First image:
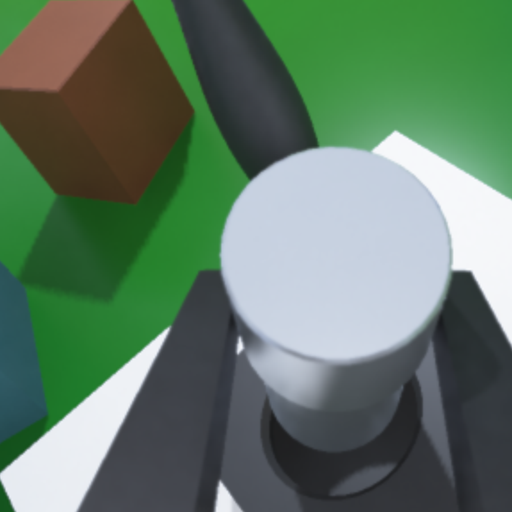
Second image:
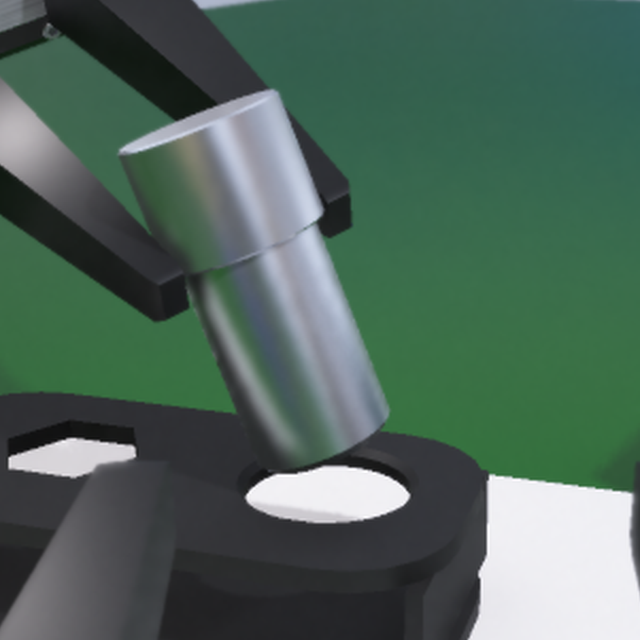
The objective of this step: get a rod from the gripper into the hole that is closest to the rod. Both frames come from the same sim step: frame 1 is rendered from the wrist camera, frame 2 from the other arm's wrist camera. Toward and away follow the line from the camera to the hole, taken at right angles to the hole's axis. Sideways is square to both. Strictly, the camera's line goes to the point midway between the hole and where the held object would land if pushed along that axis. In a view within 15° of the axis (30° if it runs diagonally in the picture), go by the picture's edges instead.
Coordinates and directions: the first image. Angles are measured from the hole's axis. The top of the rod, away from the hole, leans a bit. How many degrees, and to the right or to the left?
7.9° to the right
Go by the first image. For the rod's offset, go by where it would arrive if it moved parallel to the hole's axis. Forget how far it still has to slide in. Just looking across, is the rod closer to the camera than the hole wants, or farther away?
farther away
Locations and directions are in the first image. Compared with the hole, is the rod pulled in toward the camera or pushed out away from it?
Pushed out
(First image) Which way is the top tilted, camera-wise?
Toward the camera.
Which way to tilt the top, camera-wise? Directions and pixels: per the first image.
Away from the camera.
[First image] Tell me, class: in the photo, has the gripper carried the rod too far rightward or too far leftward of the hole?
It has carried it too far rightward.
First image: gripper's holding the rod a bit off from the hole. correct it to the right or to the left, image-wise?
to the left
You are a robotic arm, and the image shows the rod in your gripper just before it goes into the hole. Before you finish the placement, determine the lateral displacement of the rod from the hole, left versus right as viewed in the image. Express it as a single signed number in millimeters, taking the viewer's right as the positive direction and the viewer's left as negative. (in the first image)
+1.9 mm
